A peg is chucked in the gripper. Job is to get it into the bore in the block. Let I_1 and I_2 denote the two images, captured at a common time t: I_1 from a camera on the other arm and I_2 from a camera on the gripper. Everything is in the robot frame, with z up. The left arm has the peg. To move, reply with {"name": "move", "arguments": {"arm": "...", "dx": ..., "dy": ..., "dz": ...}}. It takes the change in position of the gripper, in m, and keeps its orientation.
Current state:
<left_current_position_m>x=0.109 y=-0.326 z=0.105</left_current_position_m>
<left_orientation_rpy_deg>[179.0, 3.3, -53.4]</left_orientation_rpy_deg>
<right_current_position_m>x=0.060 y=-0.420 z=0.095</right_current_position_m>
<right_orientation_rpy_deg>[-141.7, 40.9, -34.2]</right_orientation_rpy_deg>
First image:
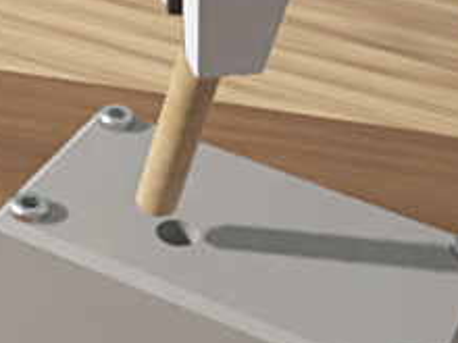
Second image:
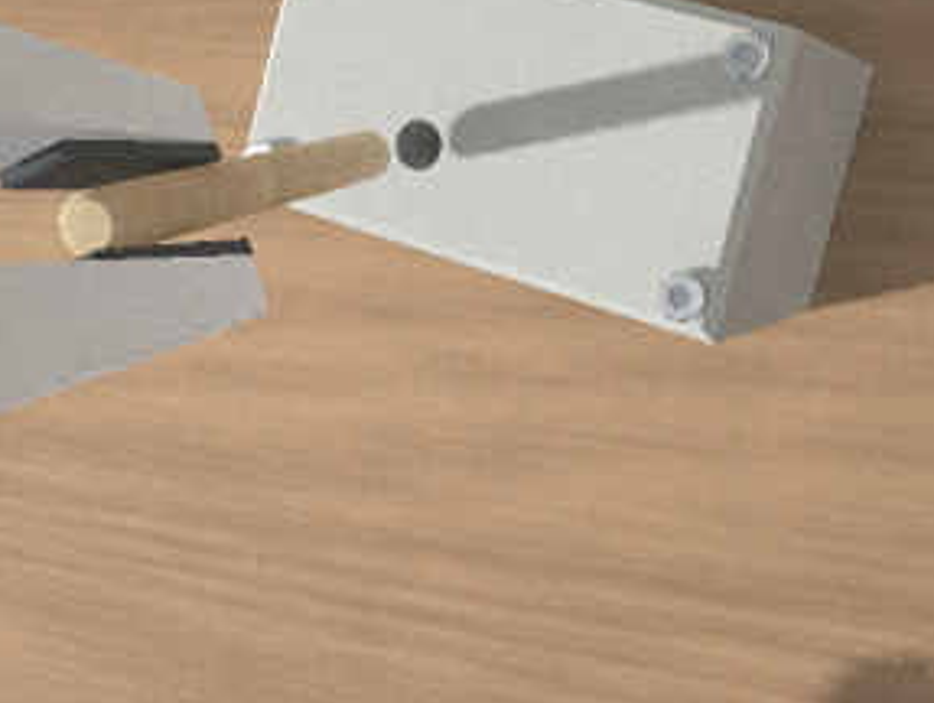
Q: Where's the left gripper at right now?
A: x=0.109 y=-0.326 z=0.105
